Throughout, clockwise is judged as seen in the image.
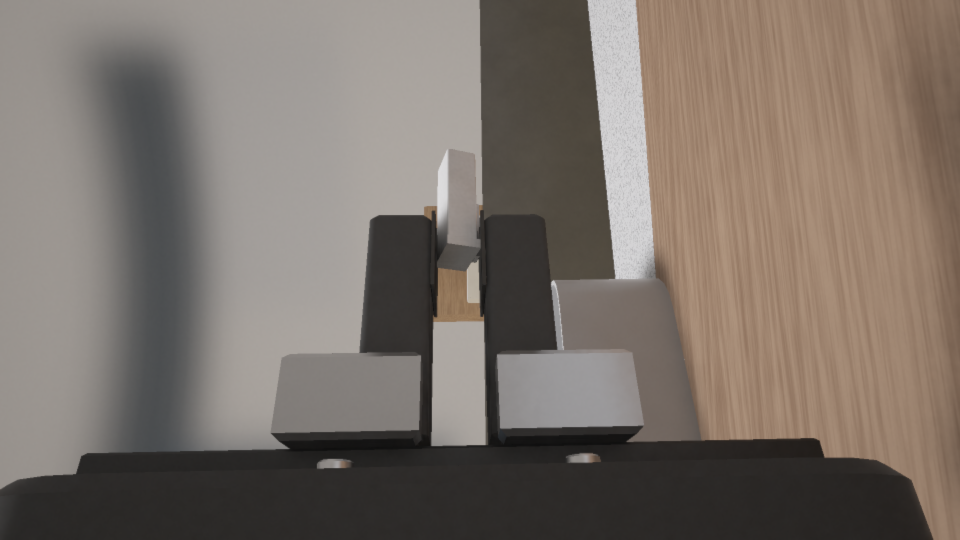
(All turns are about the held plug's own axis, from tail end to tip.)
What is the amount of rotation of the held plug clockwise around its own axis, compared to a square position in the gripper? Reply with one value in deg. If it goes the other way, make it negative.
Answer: +17
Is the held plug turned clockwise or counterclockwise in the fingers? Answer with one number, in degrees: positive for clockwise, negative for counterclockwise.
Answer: +17
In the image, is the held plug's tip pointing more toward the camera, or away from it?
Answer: Away
